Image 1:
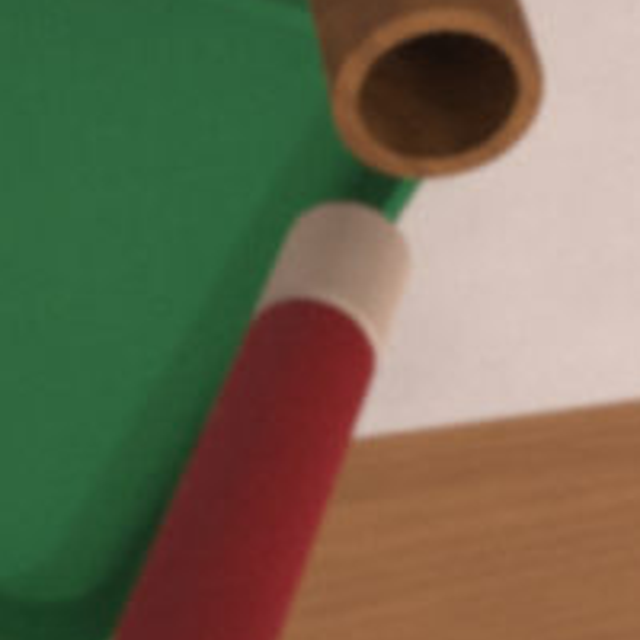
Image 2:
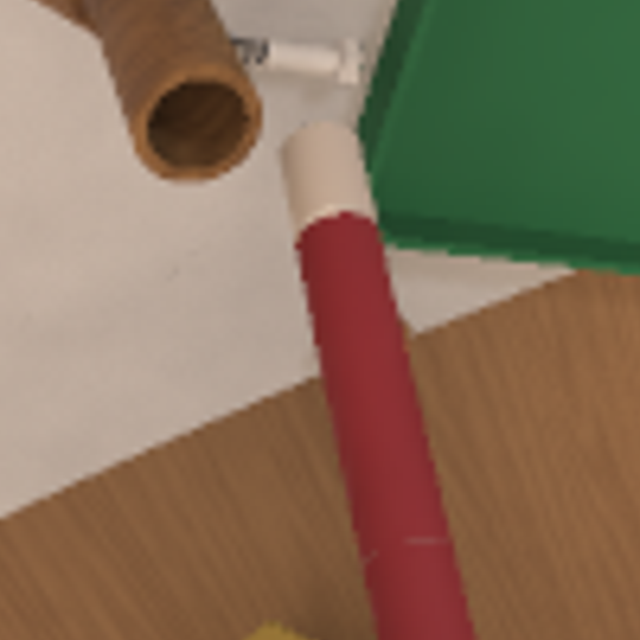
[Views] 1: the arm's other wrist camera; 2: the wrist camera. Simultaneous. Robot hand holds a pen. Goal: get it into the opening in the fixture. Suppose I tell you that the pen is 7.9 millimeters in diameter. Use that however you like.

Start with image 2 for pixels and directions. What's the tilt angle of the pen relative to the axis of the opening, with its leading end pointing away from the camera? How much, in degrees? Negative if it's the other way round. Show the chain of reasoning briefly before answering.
Leading end at [317, 142]
50 mm back along its center line: [417, 597]
If it were straight, that would be at [482, 451]
The difference has a component of 131.1 px away from the camera
At about 8.96 px/mm, that's 131.1 / 8.96 = 14.6 mm
Its rear end leans asin(14.6 / 50) = 17° that way, so its leading end points toward the camera
So: -17
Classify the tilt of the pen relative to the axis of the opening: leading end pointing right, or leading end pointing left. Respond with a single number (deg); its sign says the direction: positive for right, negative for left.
11
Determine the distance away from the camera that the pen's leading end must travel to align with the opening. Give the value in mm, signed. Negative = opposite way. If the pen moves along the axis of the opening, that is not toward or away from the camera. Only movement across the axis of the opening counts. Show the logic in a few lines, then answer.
Image 2: leading end at [317, 142], opening at [197, 125]
Image 1: leading end at [351, 249], opening at [438, 95]
Let g be the gap along the axis, d the offset away from image 2's camera, and s the offset to the right in image 2
s ≈ 9.5 mm
In image 2 it looks 6.2 mm out along the axis: 0.48 g + 0.87 d - 0.05 s = 6.2
In image 1 it looks 8.0 mm out along the axis: 0.61 g - 0.04 d + 0.79 s = 8.0
Solving: g = 1.3 mm, d = 7.0 mm
So: -7.0
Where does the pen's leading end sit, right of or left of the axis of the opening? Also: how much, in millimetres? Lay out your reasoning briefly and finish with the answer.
Leading end at [317, 142], opening at [197, 125]
Gap along the axis ≈ 1.2 mm
Pushed straight in, it lands at [314, 137]
Its miss has a component of 100.1 px right
Scale that way ≈ 10.5 px/mm
Offset = 100.1 / 10.5 = 9.5 mm
So: Right, 9.5 mm
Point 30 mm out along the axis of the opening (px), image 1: [526, 432]
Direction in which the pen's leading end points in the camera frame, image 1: [0.34, -0.48, 0.81]
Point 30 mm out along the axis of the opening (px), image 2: [266, 288]
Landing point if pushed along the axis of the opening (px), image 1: [349, 237]
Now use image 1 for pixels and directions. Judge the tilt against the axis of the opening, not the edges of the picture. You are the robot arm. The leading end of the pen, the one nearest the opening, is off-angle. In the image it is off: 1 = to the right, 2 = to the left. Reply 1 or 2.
1
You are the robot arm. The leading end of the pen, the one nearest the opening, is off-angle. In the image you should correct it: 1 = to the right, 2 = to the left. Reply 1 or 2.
2
